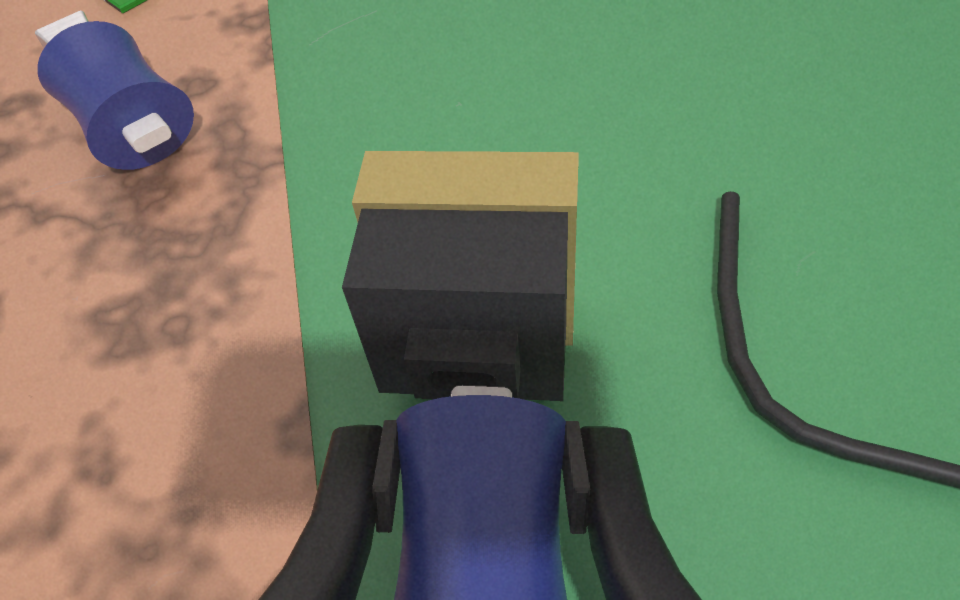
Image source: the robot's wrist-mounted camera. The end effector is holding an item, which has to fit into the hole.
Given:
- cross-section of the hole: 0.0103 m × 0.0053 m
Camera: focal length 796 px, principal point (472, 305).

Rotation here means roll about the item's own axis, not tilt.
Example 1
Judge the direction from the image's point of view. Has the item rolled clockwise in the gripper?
yes
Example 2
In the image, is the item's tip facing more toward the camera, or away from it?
away
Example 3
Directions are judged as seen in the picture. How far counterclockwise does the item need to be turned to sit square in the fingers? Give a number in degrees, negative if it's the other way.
5
